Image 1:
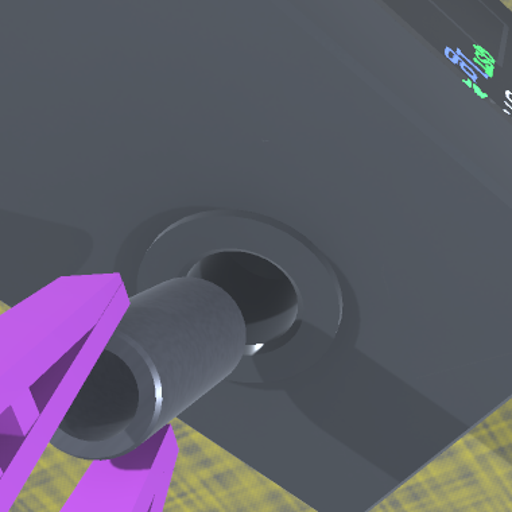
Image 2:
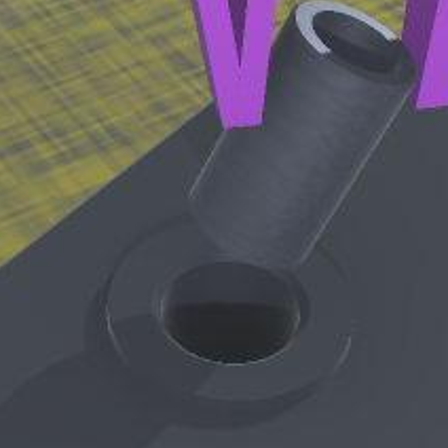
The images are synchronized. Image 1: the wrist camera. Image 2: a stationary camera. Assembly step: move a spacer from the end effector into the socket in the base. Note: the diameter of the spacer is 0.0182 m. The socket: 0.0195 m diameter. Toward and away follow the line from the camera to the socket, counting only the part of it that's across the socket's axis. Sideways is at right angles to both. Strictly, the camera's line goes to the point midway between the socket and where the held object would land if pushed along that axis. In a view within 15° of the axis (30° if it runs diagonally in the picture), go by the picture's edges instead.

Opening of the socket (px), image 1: (238, 303)
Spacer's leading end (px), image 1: (189, 332)
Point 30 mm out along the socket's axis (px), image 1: (178, 420)
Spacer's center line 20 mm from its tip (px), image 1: (132, 368)
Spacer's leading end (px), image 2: (249, 221)
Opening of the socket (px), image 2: (230, 304)
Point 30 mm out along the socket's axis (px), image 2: (246, 140)
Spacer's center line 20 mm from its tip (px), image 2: (315, 111)
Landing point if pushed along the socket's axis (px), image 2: (243, 282)
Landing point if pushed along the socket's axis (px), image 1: (212, 291)

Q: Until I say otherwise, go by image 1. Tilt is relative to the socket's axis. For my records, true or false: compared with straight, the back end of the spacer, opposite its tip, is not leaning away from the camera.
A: True

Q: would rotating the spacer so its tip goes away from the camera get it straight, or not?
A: no

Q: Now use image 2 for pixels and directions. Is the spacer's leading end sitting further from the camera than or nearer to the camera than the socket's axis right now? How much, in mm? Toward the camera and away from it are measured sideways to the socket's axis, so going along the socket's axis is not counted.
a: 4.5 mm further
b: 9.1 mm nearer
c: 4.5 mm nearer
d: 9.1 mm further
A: a
